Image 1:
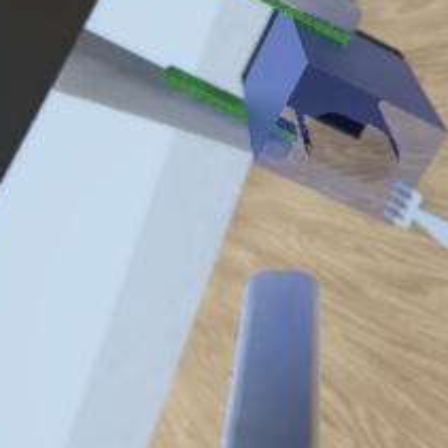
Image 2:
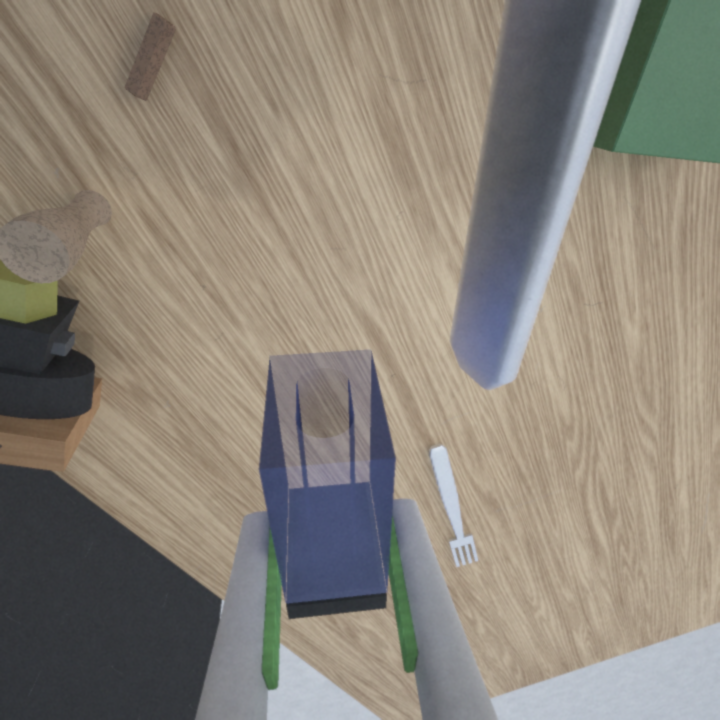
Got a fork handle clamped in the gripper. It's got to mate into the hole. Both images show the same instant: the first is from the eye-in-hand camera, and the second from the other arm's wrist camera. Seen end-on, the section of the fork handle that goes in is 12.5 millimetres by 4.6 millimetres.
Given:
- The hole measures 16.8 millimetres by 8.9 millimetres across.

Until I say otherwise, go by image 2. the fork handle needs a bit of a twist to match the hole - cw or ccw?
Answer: cw
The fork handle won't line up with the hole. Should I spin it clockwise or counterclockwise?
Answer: Spin it 26° clockwise.
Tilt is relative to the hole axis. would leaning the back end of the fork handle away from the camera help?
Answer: yes
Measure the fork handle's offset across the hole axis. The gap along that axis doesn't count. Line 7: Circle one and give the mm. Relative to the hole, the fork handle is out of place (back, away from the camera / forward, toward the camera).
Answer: Back, away from the camera, 5 mm
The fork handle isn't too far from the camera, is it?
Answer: Yes, it is.
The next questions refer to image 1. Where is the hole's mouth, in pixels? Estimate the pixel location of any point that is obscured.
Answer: (351, 149)
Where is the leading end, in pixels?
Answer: (284, 277)
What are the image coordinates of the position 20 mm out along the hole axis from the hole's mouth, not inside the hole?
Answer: (372, 204)
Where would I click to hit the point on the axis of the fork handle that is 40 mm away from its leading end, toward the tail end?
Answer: (275, 400)
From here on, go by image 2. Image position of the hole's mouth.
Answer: (324, 399)
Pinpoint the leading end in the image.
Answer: (477, 374)
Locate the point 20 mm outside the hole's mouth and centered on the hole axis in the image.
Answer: (316, 284)
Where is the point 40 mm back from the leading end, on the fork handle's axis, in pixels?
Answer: (545, 89)
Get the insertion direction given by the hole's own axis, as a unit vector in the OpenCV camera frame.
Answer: [0.00, 0.81, 0.58]
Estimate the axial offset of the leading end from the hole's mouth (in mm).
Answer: 3 mm
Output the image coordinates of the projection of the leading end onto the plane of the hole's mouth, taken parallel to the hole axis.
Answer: (474, 388)
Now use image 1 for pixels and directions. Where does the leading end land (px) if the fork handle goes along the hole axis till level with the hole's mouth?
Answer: (282, 268)
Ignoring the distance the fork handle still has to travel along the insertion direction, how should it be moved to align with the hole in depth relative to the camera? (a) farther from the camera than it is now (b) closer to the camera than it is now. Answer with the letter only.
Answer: b
